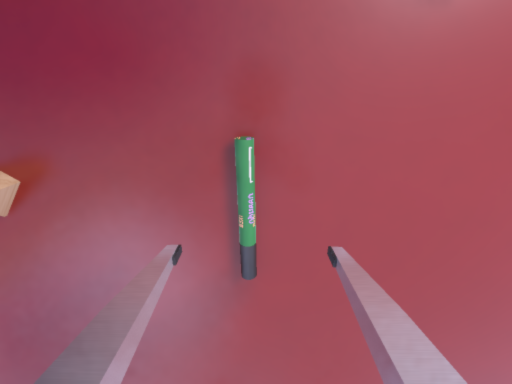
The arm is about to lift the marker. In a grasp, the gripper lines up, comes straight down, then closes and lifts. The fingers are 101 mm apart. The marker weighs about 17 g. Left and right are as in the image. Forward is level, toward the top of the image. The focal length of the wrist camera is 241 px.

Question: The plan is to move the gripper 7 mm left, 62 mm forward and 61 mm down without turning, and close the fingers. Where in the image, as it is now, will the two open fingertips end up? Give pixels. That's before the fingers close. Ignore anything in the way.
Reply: (186, 141) and (307, 143)

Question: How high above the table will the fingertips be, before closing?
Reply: 6 mm

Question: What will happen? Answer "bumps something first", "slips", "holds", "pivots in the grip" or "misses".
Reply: holds
